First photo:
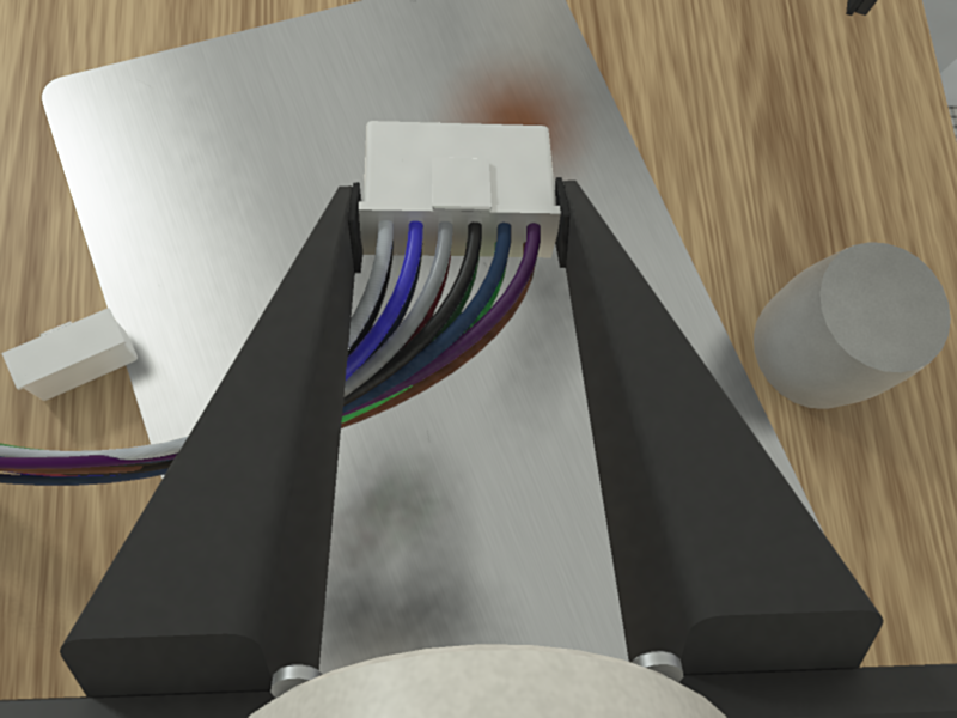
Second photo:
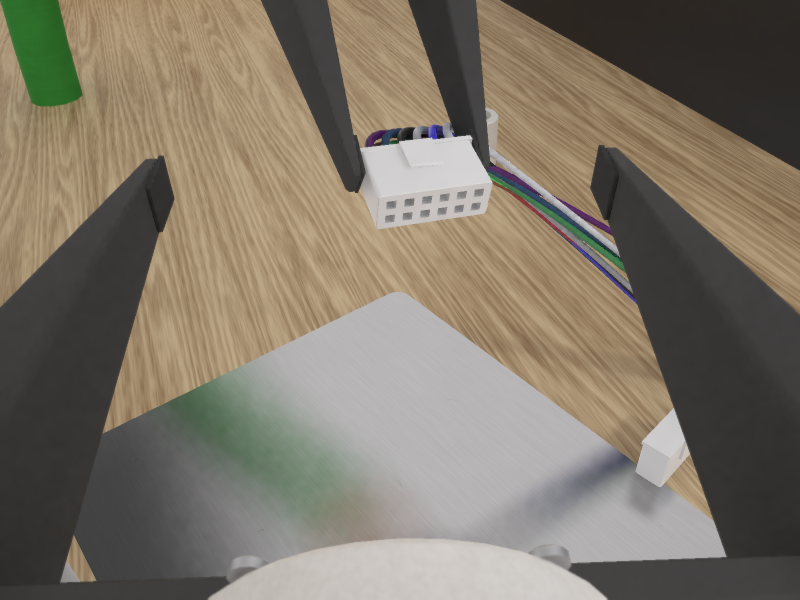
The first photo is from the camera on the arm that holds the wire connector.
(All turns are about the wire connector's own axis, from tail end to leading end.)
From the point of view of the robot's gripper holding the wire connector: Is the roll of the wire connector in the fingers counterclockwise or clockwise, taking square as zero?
Clockwise

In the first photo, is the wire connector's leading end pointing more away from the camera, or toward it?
Away

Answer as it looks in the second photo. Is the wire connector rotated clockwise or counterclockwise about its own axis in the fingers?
Counterclockwise
